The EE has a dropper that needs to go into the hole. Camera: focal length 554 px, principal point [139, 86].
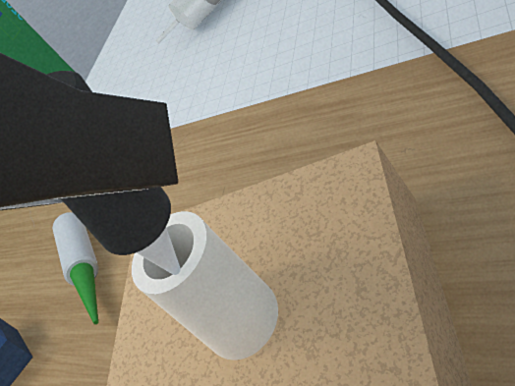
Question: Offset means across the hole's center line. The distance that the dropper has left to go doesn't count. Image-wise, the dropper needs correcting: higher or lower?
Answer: Higher
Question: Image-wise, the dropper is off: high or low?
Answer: Low
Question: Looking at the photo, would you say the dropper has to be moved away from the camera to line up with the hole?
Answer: Yes
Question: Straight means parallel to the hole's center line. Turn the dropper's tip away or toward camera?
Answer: toward
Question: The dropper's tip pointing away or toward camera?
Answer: away
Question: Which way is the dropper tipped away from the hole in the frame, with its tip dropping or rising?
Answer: dropping
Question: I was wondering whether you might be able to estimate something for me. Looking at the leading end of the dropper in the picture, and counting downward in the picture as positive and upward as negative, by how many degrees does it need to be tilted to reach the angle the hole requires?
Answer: -6.1°
